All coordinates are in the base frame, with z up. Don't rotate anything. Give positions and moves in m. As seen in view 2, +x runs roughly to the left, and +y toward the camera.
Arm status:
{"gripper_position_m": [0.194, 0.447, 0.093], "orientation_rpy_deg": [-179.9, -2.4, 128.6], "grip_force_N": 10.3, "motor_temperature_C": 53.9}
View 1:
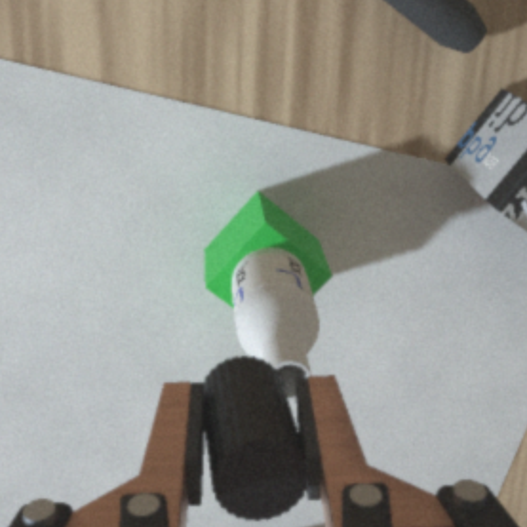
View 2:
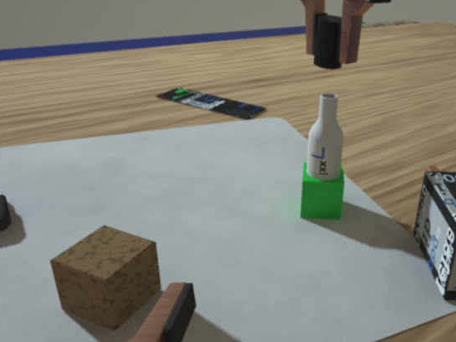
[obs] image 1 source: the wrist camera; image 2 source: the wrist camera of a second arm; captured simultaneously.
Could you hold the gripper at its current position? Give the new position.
[0.194, 0.447, 0.093]
